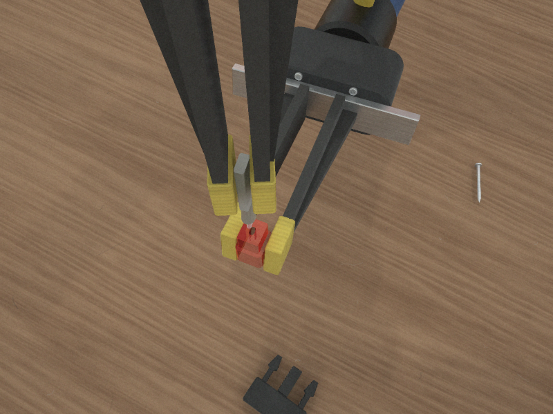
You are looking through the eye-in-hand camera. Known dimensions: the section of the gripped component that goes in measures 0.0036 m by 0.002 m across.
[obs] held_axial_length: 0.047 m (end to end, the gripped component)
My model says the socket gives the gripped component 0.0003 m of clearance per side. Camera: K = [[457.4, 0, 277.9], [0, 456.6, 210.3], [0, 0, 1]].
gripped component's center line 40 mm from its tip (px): [243, 174]

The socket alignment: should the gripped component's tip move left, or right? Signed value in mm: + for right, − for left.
1

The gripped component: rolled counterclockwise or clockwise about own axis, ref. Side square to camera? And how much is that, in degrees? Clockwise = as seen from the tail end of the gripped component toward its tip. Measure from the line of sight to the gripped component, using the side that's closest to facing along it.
Unclear from this view: probably between 35° clockwise and 2° clockwise. A closer look or another angle would help.
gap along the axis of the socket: 8 mm
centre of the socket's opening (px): [252, 230]

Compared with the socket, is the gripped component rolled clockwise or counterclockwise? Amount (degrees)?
Can't tell exactly from this view: probably between 18° clockwise and 14° counterclockwise. I'd look again from closer, or from another side.

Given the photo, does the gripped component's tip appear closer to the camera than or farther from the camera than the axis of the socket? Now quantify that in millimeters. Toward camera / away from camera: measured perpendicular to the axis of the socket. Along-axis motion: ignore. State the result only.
closer, 1 mm

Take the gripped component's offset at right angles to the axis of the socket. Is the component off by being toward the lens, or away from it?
Toward the lens, 1 mm.

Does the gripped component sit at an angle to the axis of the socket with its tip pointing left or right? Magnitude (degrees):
0°
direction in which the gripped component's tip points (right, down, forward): [0.00, 0.47, 0.88]
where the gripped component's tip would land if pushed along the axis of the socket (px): [250, 233]

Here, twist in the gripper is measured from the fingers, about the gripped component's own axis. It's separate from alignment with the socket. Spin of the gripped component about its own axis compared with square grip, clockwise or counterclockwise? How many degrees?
Unclear from this view: somewhere between 42° clockwise and 10° clockwise. A closer look or another angle would help.

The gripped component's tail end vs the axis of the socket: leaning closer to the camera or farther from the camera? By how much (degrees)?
0°
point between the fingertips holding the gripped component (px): [245, 190]
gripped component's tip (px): [249, 225]
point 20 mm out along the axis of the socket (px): [249, 209]
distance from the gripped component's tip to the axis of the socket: 1 mm
